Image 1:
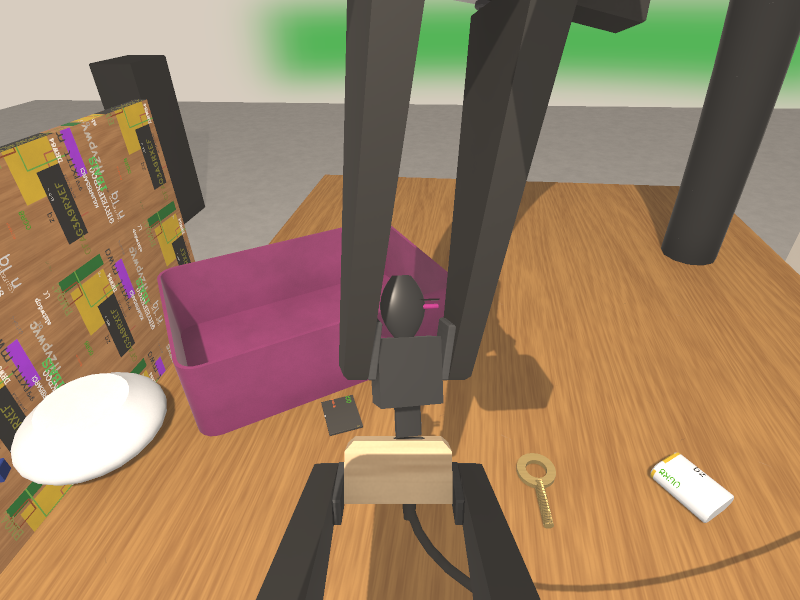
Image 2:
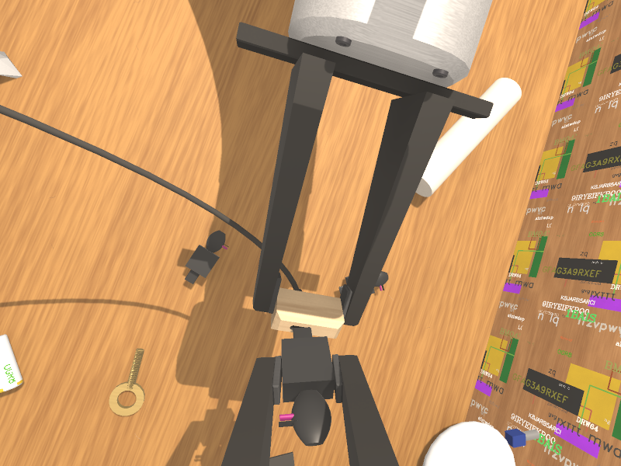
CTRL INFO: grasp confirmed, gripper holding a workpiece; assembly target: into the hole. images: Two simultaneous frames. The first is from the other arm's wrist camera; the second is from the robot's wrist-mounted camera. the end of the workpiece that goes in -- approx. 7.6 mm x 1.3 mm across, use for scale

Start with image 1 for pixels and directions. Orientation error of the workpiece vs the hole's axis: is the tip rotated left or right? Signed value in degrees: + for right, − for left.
3
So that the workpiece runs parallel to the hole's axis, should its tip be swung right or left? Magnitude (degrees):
left, 3°
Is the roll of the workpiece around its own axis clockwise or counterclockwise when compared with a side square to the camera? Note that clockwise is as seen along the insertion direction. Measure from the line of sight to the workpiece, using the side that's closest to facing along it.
counterclockwise
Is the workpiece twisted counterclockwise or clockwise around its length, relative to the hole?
counterclockwise
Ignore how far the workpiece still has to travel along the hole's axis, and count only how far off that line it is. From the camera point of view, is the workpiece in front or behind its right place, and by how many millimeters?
In front, 1.3 mm
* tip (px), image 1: (408, 436)
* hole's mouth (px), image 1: (409, 438)
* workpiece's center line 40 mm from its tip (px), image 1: (402, 292)
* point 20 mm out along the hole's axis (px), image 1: (409, 366)
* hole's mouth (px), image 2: (300, 328)
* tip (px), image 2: (301, 328)
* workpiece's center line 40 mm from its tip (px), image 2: (312, 428)
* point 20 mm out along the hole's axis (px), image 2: (302, 372)
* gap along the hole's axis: 0.9 mm
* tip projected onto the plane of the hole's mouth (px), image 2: (301, 326)
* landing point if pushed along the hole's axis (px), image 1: (408, 439)
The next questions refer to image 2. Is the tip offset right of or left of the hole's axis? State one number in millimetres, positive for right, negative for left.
0.5
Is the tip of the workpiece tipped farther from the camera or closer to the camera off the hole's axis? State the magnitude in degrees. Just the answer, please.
closer, 1°
